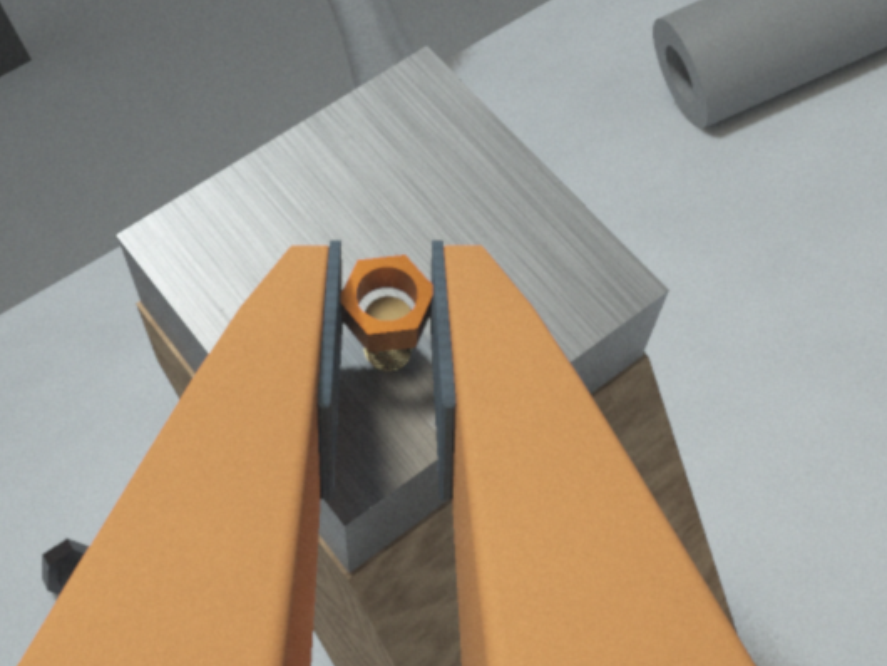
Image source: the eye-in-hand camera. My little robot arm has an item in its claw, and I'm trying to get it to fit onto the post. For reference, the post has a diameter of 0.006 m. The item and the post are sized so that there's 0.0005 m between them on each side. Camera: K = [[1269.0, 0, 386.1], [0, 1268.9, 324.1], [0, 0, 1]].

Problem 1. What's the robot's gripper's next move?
It's lined up and straight, so guide it straight on.
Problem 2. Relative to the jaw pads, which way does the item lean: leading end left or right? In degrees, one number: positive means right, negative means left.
0.0
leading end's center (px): (386, 314)
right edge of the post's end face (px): (412, 316)
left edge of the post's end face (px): (363, 316)
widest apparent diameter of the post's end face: 49 px
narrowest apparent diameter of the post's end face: 43 px
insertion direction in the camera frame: [0.00, 0.46, 0.89]
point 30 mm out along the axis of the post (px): (388, 171)
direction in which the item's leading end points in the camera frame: [0.00, 0.46, 0.89]
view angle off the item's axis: 27.8°
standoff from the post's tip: 1.0 mm
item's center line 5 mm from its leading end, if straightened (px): (386, 293)
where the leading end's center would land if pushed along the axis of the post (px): (386, 318)
